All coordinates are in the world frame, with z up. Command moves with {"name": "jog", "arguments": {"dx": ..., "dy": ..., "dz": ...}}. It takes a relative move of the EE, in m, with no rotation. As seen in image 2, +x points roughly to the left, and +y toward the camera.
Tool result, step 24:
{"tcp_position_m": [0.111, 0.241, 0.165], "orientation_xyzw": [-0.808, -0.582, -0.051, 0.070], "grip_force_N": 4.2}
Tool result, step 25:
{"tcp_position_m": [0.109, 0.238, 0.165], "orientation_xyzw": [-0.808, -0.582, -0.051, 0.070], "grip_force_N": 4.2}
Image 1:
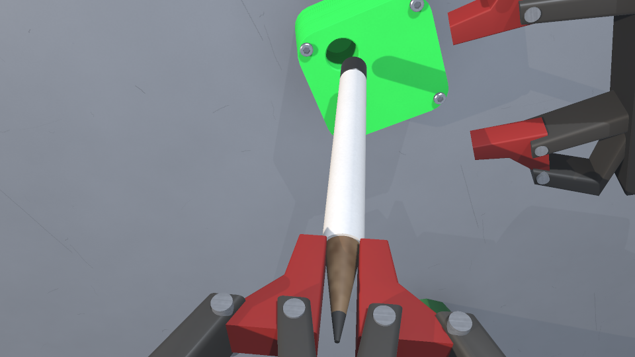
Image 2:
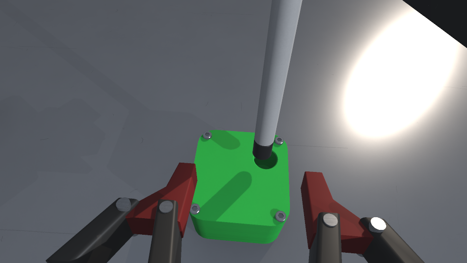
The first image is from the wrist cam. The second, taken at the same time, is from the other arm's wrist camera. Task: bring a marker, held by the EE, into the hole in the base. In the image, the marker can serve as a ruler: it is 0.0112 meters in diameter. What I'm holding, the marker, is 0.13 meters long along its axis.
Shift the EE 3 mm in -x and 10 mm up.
{"name": "jog", "arguments": {"dx": -0.003, "dy": 0.000, "dz": 0.010}}

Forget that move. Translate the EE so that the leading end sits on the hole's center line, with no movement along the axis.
{"name": "jog", "arguments": {"dx": -0.003, "dy": -0.003, "dz": 0.000}}
